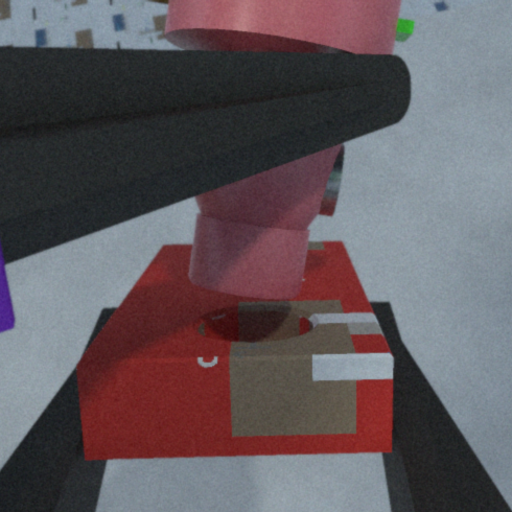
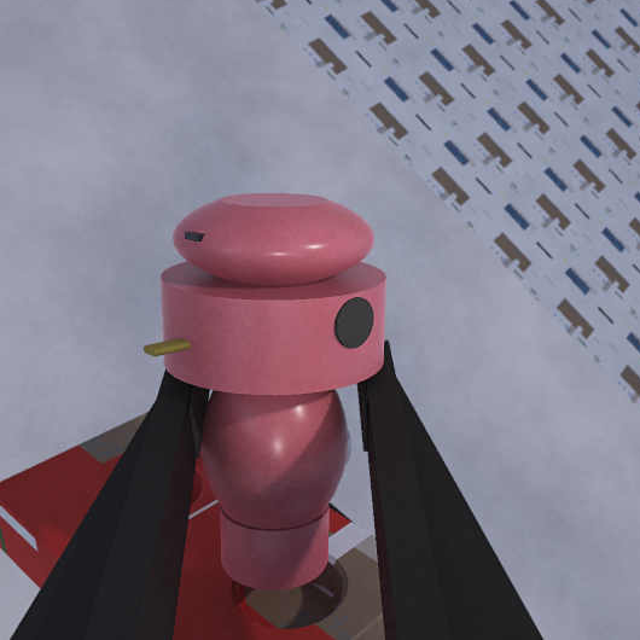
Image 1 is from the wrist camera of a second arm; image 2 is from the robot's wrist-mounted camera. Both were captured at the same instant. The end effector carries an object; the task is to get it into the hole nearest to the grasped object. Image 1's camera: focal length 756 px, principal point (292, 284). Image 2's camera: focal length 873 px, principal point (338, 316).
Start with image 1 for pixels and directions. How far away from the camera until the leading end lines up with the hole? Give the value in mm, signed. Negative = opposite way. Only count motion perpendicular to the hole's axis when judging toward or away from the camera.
-2

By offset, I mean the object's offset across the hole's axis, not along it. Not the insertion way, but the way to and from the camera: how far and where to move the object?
2 mm closer to the camera

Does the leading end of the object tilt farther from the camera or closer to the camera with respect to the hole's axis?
closer

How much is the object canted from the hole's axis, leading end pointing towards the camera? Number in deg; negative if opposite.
6

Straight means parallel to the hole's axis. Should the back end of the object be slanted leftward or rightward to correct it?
It should be slanted leftward.

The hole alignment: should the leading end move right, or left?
right

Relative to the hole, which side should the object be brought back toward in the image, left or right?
Right
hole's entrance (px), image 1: (255, 321)
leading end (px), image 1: (244, 287)
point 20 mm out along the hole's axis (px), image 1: (252, 205)
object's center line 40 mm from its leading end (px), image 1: (279, 48)
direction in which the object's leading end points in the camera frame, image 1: [-0.15, 0.98, 0.13]
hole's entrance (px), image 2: (289, 584)
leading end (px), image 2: (275, 561)
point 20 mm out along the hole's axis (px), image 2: (284, 497)
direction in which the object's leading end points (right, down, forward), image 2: [-0.02, 0.97, 0.26]
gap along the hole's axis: 6 mm
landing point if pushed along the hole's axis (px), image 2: (276, 585)
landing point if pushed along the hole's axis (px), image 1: (245, 319)

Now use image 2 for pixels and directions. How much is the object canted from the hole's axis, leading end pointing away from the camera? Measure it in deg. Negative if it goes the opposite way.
-11

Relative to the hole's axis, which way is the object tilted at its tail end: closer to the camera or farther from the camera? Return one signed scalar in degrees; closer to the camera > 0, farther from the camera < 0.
-11
